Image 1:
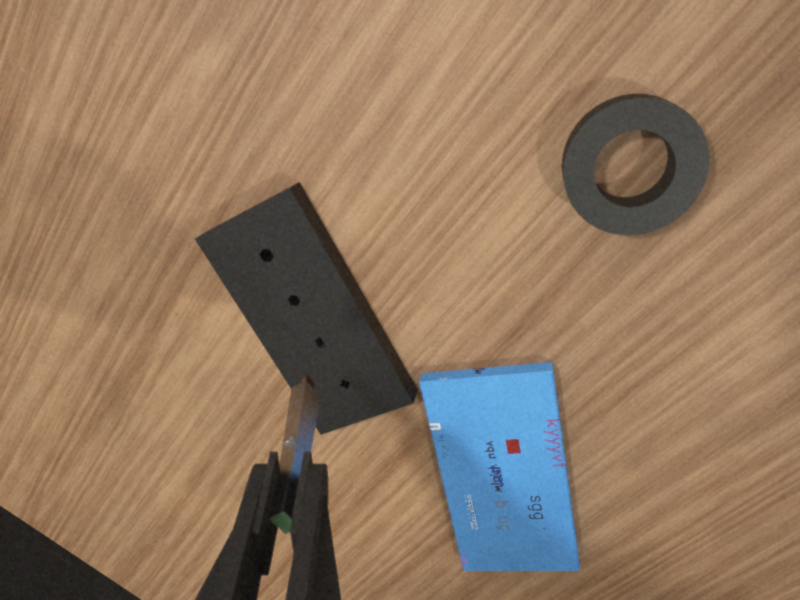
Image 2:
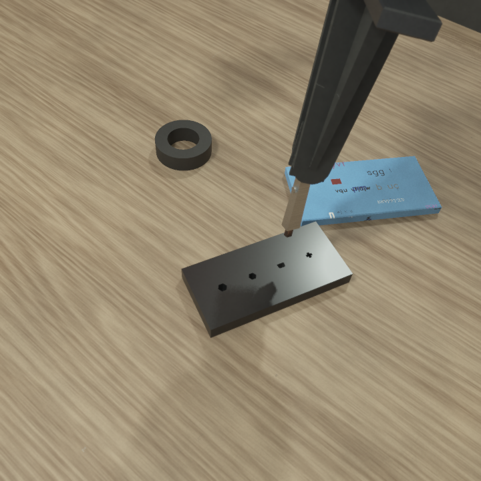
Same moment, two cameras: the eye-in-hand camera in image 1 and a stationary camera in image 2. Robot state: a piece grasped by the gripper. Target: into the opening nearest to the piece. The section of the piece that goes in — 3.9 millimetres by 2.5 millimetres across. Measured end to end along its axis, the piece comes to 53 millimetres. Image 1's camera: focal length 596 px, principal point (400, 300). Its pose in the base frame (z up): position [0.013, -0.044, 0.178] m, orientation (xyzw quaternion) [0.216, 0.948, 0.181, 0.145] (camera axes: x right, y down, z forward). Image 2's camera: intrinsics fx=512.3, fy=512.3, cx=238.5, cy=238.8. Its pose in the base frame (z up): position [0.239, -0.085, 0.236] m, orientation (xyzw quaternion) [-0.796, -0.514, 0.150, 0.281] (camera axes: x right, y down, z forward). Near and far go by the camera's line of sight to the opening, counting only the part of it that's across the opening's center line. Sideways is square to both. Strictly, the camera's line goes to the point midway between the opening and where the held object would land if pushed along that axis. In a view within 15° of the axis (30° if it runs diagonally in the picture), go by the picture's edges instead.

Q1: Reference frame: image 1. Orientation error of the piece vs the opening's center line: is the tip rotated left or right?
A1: left

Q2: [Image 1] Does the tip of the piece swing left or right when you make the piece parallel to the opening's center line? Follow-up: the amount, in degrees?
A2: 14 deg right

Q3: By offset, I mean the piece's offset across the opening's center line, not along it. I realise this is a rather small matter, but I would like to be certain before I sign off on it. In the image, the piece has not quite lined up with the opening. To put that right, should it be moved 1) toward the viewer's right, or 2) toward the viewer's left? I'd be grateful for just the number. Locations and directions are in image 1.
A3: 2

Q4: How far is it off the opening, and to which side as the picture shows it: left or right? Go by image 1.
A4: 3.4 mm to the right
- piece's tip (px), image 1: (308, 380)
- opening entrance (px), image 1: (320, 343)
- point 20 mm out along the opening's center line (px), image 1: (299, 373)
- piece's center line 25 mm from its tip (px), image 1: (298, 437)
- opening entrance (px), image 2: (281, 265)
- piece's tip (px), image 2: (288, 235)
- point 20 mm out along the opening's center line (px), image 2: (285, 243)
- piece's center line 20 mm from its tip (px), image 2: (296, 203)
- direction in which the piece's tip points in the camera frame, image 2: [-0.15, 0.76, 0.63]
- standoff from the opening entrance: 22.1 mm
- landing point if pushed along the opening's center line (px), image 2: (282, 260)
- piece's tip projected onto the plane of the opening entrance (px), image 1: (330, 346)
